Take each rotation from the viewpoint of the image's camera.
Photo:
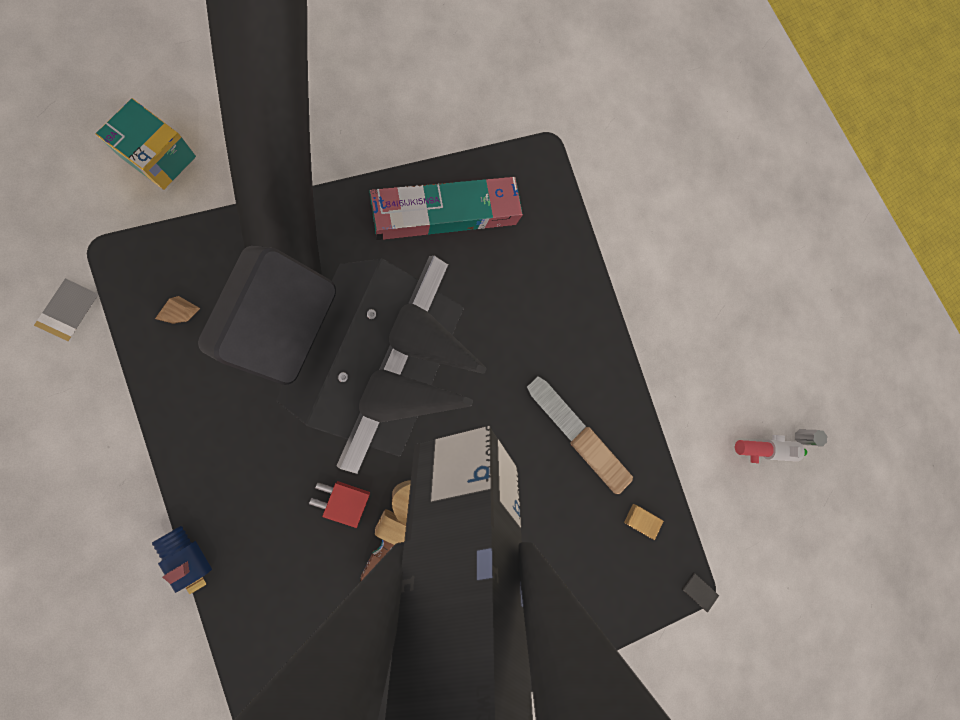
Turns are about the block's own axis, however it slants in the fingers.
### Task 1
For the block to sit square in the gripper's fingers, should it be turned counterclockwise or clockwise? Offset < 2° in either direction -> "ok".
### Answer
clockwise
